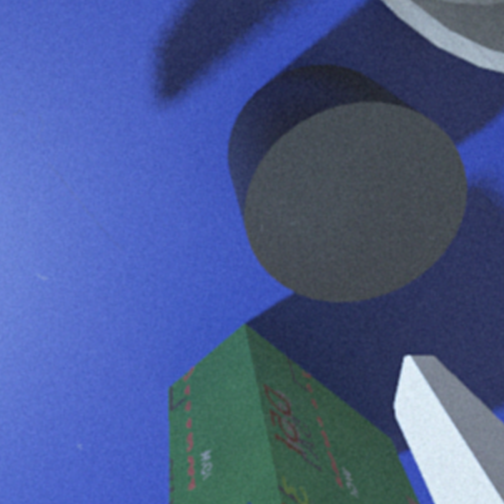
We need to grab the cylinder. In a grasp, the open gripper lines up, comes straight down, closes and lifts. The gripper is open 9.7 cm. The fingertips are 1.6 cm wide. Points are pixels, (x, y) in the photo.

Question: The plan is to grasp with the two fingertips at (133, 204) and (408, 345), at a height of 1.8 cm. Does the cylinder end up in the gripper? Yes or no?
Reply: No
